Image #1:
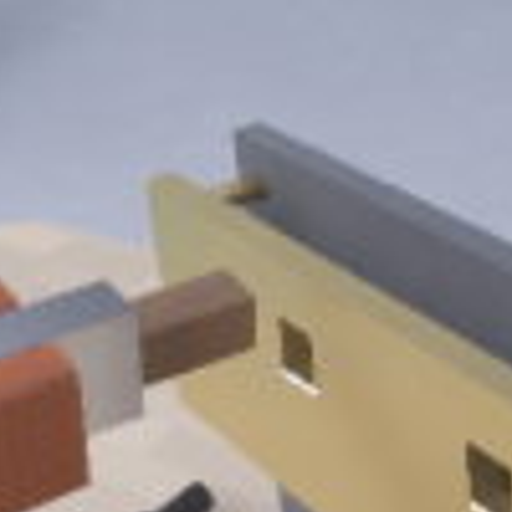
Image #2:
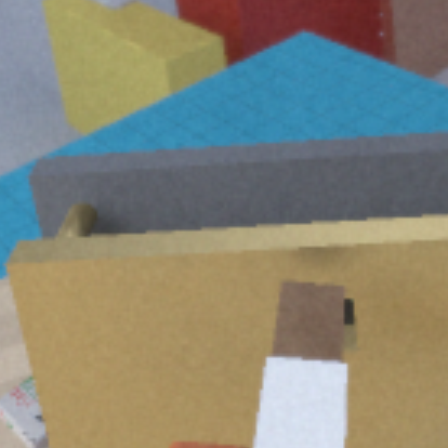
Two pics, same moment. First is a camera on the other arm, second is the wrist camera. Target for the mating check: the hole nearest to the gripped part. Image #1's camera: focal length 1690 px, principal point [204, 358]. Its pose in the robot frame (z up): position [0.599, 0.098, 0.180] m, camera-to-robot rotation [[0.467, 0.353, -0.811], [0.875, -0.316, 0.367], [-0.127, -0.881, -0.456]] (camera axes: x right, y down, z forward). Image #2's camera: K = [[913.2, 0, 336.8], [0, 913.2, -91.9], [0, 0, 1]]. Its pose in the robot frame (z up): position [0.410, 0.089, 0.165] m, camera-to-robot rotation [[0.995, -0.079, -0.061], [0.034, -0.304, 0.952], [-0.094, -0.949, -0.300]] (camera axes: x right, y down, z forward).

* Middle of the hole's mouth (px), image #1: [296, 354]
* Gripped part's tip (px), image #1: [241, 307]
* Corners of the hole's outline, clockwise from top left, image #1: [277, 316], [309, 337], [315, 393], [283, 371]
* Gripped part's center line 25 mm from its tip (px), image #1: [91, 360]
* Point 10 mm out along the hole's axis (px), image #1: [240, 375]
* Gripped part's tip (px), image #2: [311, 307]
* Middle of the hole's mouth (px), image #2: [324, 326]
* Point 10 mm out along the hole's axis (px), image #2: [321, 377]
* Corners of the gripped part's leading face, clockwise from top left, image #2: [283, 280], [343, 285], [338, 334], [279, 329]
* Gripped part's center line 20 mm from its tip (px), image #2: [301, 423]
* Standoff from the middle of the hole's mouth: 8.0 mm
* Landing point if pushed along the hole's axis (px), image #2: [314, 270]
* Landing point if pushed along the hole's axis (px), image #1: [287, 291]

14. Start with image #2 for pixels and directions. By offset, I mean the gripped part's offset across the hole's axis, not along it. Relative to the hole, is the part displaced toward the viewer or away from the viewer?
Toward the viewer
